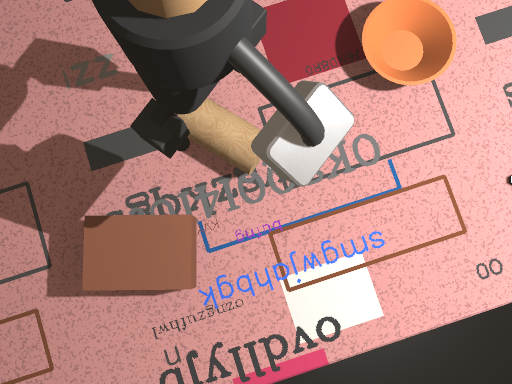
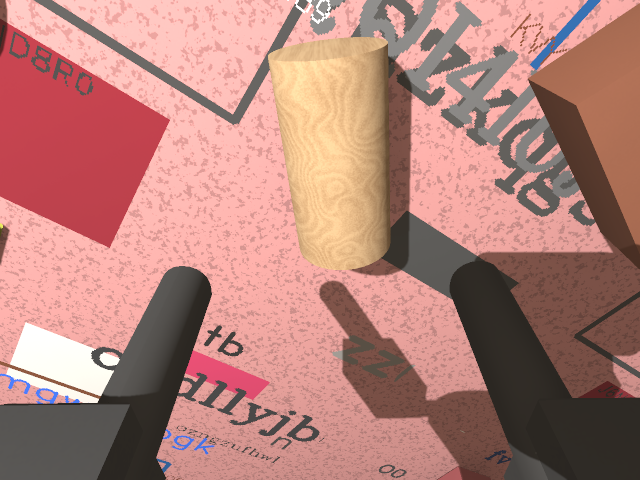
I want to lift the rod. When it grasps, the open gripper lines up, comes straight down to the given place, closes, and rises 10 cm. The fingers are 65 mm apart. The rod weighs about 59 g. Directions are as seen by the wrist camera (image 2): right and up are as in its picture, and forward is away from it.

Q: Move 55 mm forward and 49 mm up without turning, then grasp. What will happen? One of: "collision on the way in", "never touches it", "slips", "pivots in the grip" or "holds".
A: holds

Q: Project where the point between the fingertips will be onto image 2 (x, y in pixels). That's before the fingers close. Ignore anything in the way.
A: [326, 149]

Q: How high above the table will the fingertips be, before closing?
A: 9 mm
